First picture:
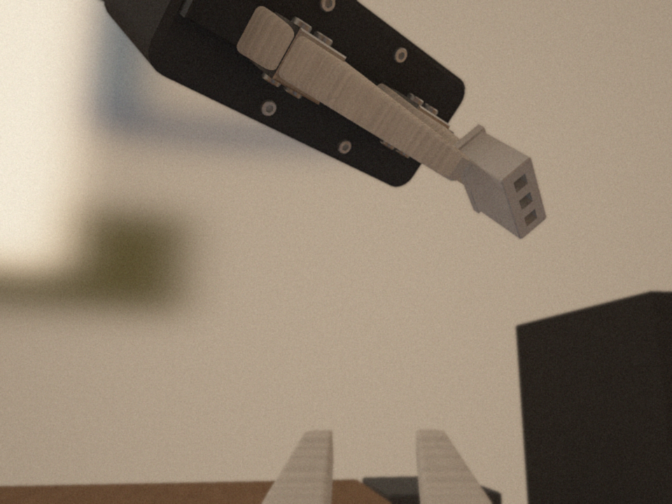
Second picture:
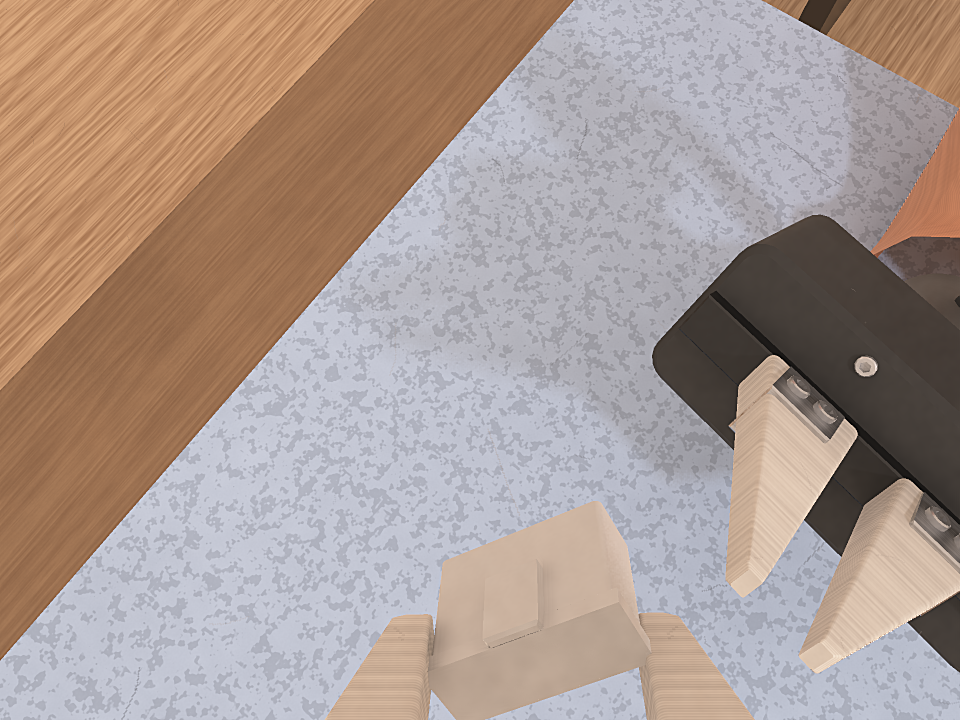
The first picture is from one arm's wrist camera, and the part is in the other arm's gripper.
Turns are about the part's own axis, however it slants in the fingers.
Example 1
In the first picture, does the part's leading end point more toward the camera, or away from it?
toward

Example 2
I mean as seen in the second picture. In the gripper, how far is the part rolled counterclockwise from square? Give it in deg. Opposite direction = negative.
26
